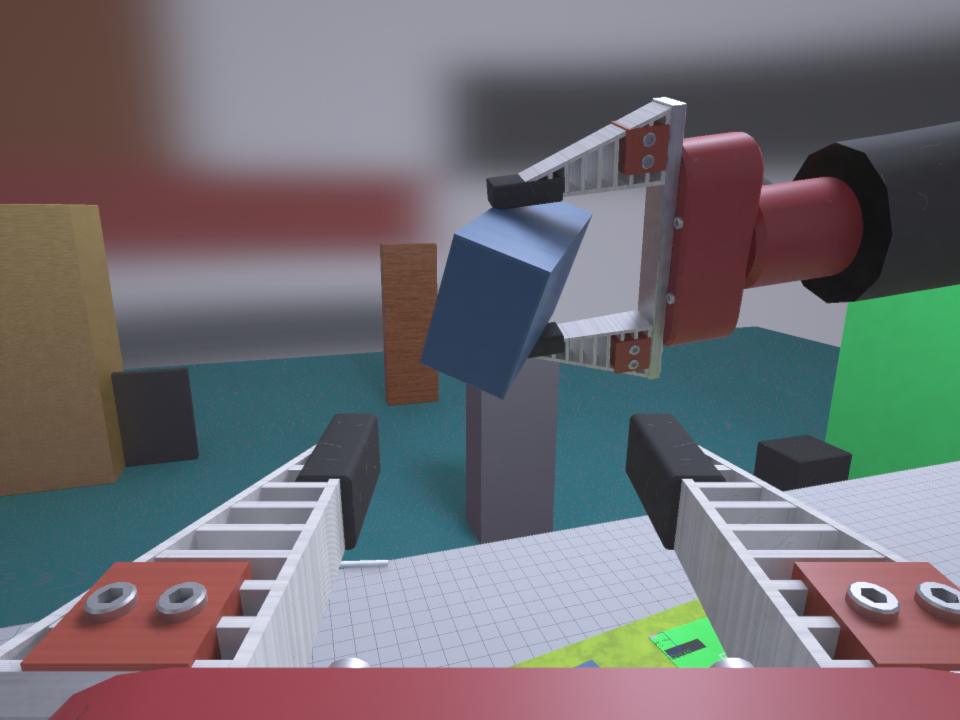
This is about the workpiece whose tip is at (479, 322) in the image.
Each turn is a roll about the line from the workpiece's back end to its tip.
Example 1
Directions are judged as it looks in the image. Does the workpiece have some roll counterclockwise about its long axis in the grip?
No

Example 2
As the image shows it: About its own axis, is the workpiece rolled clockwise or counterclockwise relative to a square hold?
Clockwise
